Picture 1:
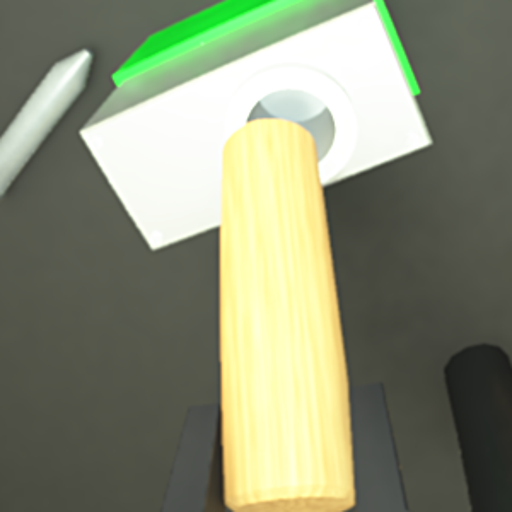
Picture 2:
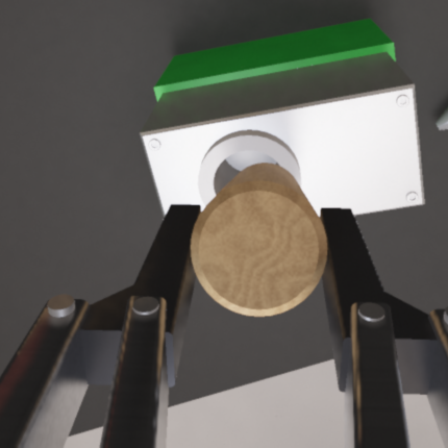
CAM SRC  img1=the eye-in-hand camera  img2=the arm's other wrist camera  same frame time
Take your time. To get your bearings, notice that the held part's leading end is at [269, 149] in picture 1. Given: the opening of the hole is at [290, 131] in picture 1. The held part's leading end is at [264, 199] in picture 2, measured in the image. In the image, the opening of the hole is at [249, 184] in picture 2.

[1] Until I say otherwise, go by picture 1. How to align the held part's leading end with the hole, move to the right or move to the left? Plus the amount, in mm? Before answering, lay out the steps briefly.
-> Tip at [269, 149], hole at [290, 131]
Gap along the axis ≈ 12.5 mm
Pushed straight in, it lands at [271, 133]
Its miss has a component of 18.7 px to the left
Scale that way ≈ 3.03 px/mm
Offset = 18.7 / 3.03 = 6.2 mm
Answer: right, 6.2 mm
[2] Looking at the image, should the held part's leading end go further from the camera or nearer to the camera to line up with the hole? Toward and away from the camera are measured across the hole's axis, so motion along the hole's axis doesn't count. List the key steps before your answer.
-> Picture 1: tip at [269, 149], hole at [290, 131]
Picture 2: tip at [264, 199], hole at [249, 184]
Let g be the gap along the axis, d the offset away from picture 1's camera, and s the offset to the right in picture 1
s ≈ -6.2 mm
In picture 1 it looks 6.3 mm out along the axis: 0.4 g + 0.92 d + 0.03 s = 6.3
In picture 2 it looks 5.5 mm out along the axis: 0.43 g - 0.87 d - 0.25 s = 5.5
Solving: g = 12.5 mm, d = 1.6 mm
Answer: nearer
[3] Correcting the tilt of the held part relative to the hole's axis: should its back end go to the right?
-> no
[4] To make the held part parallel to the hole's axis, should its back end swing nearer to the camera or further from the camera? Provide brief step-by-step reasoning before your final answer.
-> If it were straight, the held part would be seen about 25° from end-on
It's seen about 45° from end-on
Its back end leans 45 - 25 = 20° further from the camera, so its tip points nearer to the camera
Answer: nearer
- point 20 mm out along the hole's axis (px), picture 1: [288, 157]
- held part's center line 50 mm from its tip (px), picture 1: [277, 286]
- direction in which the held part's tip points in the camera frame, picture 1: [-0.09, -0.68, 0.73]
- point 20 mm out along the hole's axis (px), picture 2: [248, 206]
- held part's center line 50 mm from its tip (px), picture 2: [262, 215]
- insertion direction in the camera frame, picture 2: [0.03, -0.40, 0.92]
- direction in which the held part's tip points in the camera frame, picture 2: [0.04, -0.04, 1.00]
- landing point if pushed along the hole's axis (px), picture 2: [264, 185]
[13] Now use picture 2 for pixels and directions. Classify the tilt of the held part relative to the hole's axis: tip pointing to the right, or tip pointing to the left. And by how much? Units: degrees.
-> right, 1 deg
